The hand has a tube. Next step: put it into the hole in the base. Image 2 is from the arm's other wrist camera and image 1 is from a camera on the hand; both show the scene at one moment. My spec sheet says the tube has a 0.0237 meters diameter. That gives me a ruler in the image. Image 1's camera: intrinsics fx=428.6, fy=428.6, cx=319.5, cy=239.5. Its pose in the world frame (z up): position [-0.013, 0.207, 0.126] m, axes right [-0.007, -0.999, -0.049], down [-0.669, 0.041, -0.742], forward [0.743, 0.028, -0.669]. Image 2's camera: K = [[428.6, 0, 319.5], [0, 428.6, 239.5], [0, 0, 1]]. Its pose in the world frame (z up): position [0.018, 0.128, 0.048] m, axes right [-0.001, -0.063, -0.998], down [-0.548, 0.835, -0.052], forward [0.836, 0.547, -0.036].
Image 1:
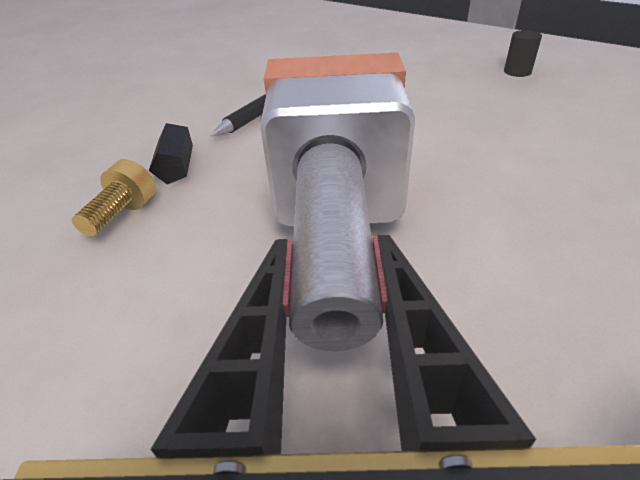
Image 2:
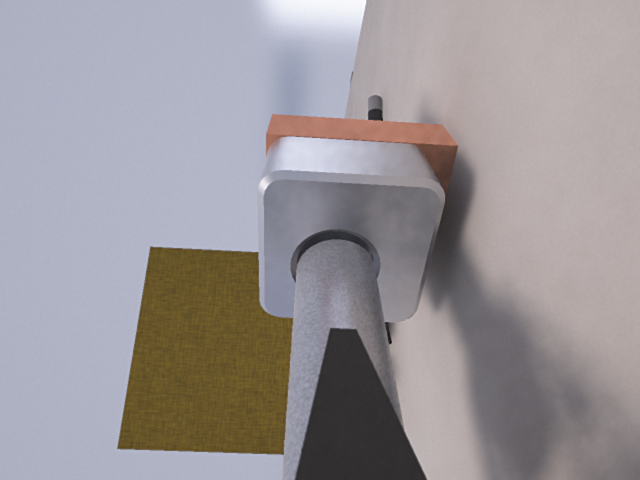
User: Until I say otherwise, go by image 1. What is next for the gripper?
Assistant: It's lined up and straight, so push it straight in.
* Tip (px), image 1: x=329, y=172
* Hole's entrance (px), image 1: x=329, y=168
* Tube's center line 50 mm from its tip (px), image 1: x=333, y=269
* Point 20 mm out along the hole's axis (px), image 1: x=330, y=200
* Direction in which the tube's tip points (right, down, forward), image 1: [-0.01, -0.67, 0.74]
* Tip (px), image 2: x=335, y=272
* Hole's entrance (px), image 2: x=335, y=267
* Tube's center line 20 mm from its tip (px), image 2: x=338, y=318
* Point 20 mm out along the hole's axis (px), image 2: x=337, y=312
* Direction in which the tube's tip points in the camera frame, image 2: [0.00, -0.55, 0.84]
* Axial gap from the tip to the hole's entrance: 2.3 mm
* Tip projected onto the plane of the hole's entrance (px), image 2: x=335, y=267
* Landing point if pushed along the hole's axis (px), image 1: x=329, y=168
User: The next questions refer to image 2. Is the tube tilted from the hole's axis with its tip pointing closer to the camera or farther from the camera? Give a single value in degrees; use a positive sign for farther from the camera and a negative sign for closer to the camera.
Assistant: 0
